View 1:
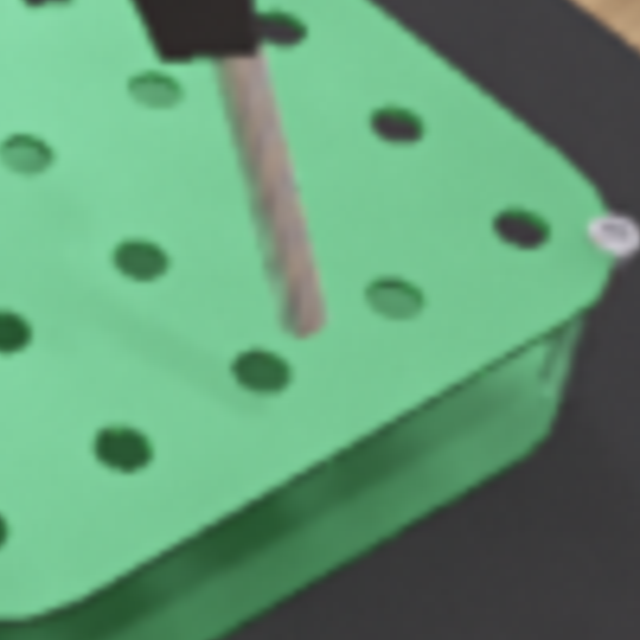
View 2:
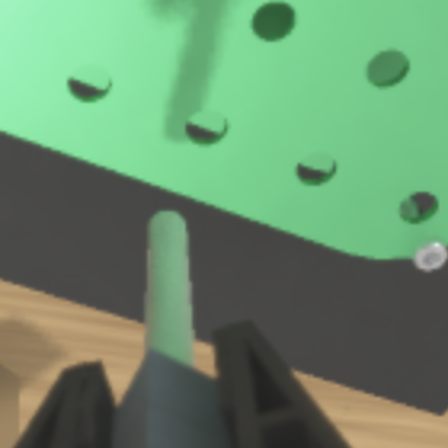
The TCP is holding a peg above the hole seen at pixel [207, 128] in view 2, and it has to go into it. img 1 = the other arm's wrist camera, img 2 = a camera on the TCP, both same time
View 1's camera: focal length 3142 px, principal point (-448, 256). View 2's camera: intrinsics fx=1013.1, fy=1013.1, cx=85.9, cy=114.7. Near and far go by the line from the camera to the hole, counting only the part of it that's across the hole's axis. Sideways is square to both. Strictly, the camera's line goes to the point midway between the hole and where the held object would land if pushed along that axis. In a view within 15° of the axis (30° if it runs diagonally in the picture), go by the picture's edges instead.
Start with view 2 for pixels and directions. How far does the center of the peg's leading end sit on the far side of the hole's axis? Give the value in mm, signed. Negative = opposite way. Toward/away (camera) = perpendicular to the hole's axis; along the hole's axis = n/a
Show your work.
View 2: tip at (167, 227), hole at (207, 128)
View 1: tip at (304, 323), hole at (262, 372)
Let g be the gap along the axis, d the offset away from view 2's camera, and s the offset to the right in view 2
s ≈ -9.0 mm
In view 2 it looks 11.7 mm out along the axis: 0.57 g + 0.82 d + 0.04 s = 11.7
In view 1 it looks 2.8 mm across the axis (right is positive): 1.0 d - 0.06 s = 2.8
Solving: g = 17.9 mm, d = 2.3 mm
Final answer: 2.3
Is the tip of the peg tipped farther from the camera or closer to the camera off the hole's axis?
farther
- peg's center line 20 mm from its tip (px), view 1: (270, 185)
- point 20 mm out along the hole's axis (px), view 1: (297, 244)
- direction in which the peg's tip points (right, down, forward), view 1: [0.32, 0.69, 0.65]
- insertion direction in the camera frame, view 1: [-0.02, 0.69, 0.73]
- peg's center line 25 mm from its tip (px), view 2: (168, 301)
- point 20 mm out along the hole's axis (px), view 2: (230, 208)
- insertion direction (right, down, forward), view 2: [-0.06, -0.54, 0.84]
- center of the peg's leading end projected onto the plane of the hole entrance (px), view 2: (152, 153)
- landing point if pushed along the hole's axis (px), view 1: (271, 437)
